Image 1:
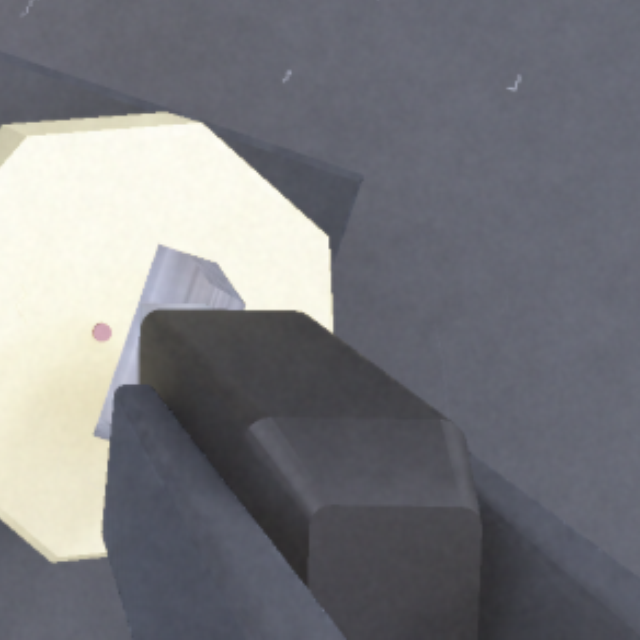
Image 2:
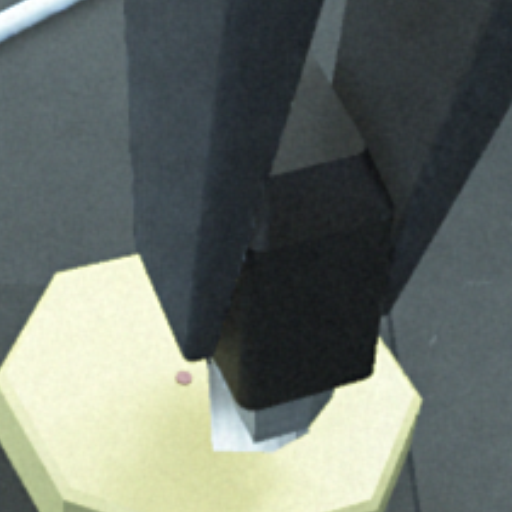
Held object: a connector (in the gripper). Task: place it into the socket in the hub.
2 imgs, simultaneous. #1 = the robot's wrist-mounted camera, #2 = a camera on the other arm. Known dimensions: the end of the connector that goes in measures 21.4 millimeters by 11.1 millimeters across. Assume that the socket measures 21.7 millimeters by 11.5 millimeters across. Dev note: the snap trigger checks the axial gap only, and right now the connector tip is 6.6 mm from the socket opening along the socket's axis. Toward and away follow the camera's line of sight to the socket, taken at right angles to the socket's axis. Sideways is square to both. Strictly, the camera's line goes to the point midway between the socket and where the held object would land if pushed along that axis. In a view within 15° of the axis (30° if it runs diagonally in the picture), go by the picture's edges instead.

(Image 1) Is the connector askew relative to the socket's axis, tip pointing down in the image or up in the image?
up
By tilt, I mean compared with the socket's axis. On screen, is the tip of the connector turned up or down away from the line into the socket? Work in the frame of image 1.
up
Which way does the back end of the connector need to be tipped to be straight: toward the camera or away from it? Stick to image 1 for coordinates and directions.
The back end needs to be tipped away from the camera.
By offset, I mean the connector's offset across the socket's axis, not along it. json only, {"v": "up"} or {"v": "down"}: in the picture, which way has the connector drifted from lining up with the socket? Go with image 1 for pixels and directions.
{"v": "down"}
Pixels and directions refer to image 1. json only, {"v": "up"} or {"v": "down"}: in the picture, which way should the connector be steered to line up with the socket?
{"v": "up"}
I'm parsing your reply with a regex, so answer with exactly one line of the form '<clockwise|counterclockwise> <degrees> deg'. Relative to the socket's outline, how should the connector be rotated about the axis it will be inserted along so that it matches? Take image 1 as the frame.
clockwise 19 deg
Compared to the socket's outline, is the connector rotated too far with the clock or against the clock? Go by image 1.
against
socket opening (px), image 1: (174, 355)
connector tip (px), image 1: (190, 405)
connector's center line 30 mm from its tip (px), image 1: (328, 563)
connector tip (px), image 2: (262, 362)
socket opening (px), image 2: (256, 382)
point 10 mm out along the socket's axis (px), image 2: (266, 321)
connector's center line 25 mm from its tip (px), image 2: (271, 204)
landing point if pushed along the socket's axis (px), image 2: (256, 402)
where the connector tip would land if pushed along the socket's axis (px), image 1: (162, 382)
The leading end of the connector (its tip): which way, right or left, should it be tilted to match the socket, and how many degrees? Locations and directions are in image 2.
Left, 4°
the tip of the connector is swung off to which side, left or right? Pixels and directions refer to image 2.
right
